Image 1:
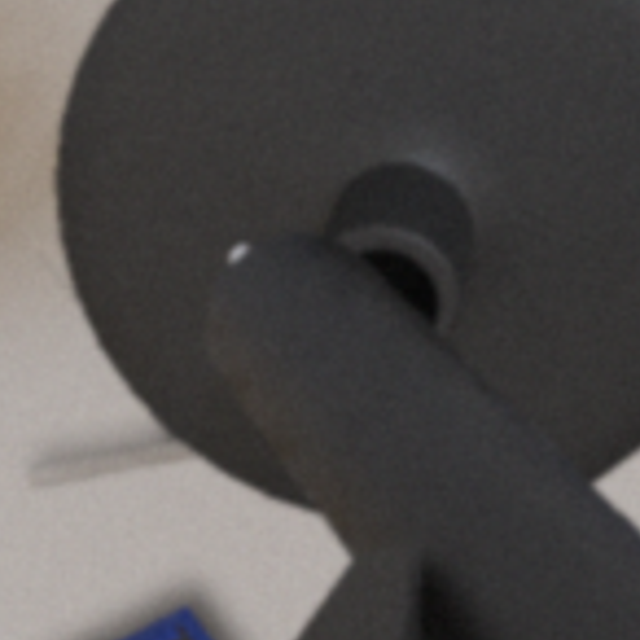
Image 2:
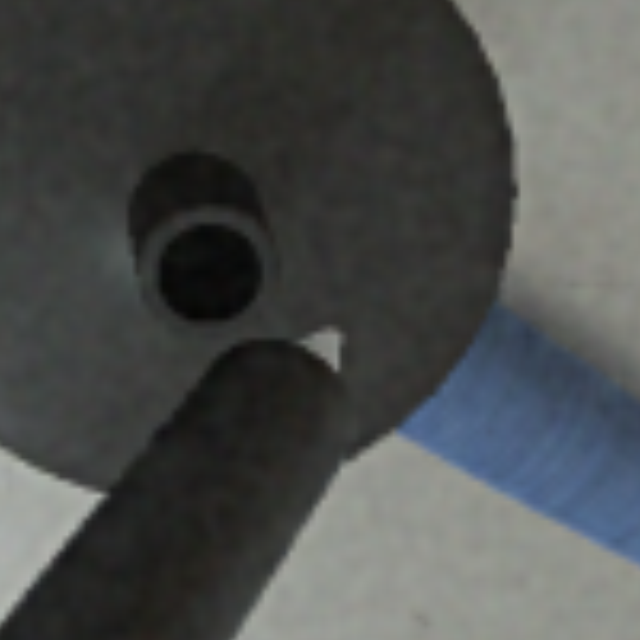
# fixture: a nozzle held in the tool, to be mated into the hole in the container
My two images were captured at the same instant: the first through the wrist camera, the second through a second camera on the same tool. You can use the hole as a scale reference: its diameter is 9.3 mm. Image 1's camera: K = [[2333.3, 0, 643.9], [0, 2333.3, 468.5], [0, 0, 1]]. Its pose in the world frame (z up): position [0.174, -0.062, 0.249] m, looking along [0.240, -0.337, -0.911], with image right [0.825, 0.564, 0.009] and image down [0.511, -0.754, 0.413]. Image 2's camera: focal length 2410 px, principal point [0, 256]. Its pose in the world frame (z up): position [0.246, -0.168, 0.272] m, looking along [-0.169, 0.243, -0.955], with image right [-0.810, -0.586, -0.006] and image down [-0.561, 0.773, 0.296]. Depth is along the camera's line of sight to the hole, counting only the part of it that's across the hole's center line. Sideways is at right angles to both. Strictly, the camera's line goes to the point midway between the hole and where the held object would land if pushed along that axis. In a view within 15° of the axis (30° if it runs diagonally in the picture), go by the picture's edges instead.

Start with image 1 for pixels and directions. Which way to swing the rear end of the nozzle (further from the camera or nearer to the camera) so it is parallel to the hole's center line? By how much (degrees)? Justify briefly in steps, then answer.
Leading end at [242, 257]
50 mm back along its center line: [424, 471]
If it were straight, that would be at [116, 537]
The difference has a component of 135.9 px nearer to the camera
At about 15.05 px/mm, that's 135.9 / 15.05 = 9.0 mm
Its rear end leans asin(9.0 / 50) = 10° that way, so its leading end points further from the camera
Answer: further, 10 degrees
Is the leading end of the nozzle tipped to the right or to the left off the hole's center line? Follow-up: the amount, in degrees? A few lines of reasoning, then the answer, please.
Leading end at [242, 257]
50 mm back along its center line: [424, 471]
If it were straight, that would be at [116, 537]
The difference has a component of 267.8 px to the right
At about 16.96 px/mm, that's 267.8 / 16.96 = 15.8 mm
Its rear end leans asin(15.8 / 50) = 18° that way, so its leading end points to the left
Answer: left, 18 degrees
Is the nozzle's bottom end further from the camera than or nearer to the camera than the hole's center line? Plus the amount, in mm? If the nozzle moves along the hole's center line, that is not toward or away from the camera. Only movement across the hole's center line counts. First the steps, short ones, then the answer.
Image 1: leading end at [242, 257], hole at [382, 302]
Image 2: leading end at [330, 337], hole at [209, 274]
Let g be the gap along the axis, d the offset away from image 1's camera, and s the offset to the right in image 1
s ≈ -11.6 mm
In image 1 it looks -0.5 mm out along the axis: 0.36 g + 0.93 d + 0.08 s = -0.5
In image 2 it looks 7.9 mm out along the axis: 0.31 g - 0.75 d - 0.58 s = 7.9
Solving: g = 2.5 mm, d = -0.5 mm
Answer: nearer, 0.5 mm
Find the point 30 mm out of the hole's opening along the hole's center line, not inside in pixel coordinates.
[341, 454]
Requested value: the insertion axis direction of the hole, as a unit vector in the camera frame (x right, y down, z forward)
[-0.01, -0.41, 0.91]
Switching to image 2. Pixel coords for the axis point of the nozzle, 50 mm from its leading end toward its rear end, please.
[150, 591]
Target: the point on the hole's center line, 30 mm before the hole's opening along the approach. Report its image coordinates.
[239, 395]
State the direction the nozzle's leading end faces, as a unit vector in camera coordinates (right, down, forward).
[0.37, -0.32, 0.88]
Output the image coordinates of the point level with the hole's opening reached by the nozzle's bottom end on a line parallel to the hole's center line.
[327, 328]
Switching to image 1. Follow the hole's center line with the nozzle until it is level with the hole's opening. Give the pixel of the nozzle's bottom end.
[246, 247]
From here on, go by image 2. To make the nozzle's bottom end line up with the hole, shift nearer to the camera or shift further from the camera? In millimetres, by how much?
nearer, 8.1 mm
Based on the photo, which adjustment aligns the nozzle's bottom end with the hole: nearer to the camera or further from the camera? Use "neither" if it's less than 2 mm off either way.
nearer
